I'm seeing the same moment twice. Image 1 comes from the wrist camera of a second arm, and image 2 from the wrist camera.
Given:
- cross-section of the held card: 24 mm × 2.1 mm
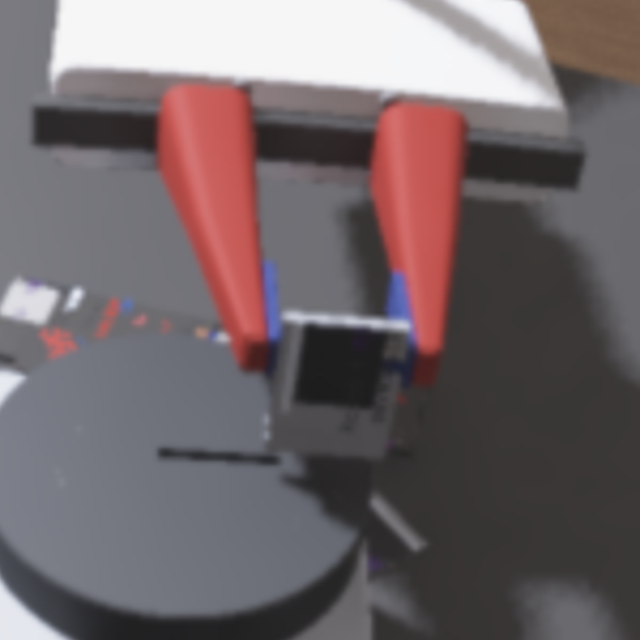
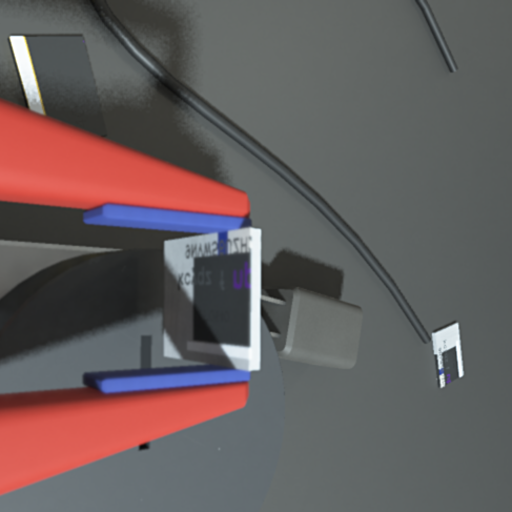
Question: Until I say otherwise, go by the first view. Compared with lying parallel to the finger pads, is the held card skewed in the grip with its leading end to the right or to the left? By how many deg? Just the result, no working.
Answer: 0 deg

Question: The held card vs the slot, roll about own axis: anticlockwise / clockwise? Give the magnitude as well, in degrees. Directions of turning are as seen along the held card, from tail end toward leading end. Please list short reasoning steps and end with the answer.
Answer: Across its leading end, its midline runs from (263, 448) to (383, 456)
Matched to the slot, that would run from (263, 447) to (383, 456)
So it's rolled about 1° anticlockwise
So: Anticlockwise, 1 deg

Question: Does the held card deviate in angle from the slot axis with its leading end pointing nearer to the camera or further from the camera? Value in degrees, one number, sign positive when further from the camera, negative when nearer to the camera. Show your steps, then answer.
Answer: If it were straight, the held card would be seen about 46° from end-on
It's seen about 51° from end-on
Its tail end leans 51 - 46 = 5° further from the camera, so its leading end points nearer to the camera
So: -5
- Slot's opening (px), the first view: (219, 456)
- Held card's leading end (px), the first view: (323, 452)
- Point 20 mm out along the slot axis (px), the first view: (228, 384)
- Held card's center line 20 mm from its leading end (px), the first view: (338, 371)
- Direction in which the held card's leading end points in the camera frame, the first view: [-0.08, 0.68, 0.73]
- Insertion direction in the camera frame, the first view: [-0.07, 0.60, 0.80]
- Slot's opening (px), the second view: (145, 392)
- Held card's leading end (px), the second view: (168, 298)
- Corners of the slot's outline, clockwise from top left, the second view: (140, 335), (151, 335), (149, 448), (138, 450)
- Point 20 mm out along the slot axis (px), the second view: (200, 406)
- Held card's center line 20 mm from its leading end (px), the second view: (218, 299)
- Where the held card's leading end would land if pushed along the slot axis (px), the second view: (155, 298)
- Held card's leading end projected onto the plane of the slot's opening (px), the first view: (320, 470)
